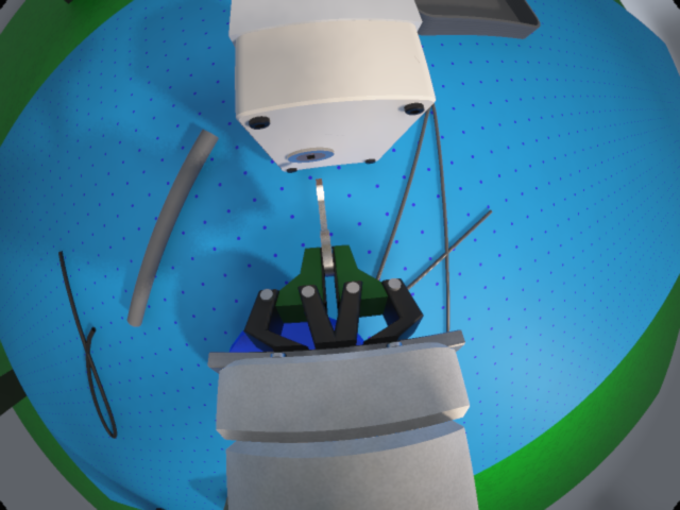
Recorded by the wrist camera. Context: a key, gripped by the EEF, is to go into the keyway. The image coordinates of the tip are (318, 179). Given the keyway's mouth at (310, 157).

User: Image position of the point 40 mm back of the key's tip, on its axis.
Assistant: (329, 273)
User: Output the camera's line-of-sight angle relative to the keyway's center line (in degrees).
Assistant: 76°
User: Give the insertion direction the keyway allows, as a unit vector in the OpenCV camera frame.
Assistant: [-0.12, -0.98, -0.15]
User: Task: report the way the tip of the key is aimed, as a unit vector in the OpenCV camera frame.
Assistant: [-0.11, -0.98, -0.13]
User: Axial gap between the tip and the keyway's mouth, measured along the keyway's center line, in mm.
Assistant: 9.8 mm
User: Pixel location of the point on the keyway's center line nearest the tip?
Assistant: (313, 179)
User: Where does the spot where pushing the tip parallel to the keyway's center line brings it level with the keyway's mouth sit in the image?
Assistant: (316, 156)
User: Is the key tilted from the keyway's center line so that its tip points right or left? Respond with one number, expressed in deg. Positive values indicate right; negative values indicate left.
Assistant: 1
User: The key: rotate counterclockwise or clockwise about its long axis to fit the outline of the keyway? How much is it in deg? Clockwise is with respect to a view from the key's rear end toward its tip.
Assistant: Unclear from this view: somewhere between 6° clockwise and 26° counterclockwise. I'd look again from closer, or from another side.
